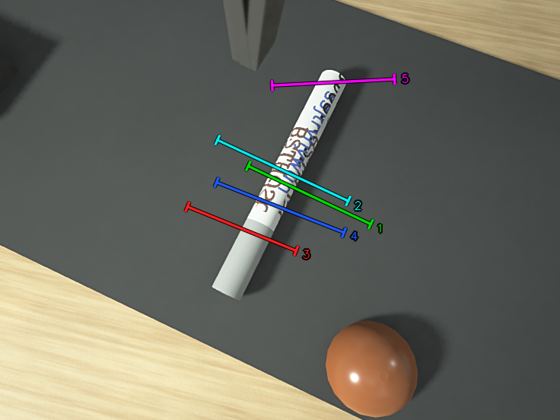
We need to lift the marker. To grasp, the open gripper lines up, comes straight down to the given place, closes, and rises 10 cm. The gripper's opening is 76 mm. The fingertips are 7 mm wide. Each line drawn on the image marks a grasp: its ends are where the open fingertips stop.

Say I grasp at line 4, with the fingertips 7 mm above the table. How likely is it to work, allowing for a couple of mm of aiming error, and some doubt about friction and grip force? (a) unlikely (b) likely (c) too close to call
b
